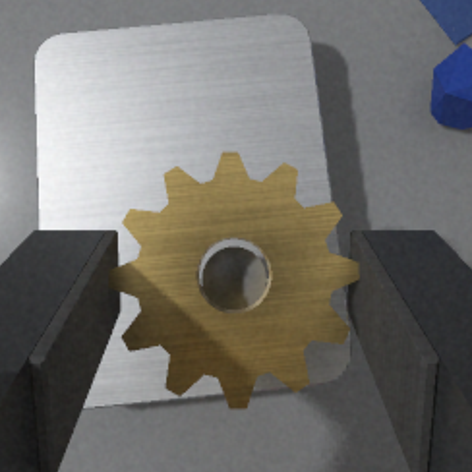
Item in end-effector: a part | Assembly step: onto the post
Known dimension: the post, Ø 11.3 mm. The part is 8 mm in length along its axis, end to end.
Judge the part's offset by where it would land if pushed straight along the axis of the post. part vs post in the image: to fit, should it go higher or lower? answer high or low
low
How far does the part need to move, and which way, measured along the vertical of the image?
1 mm toward the bottom
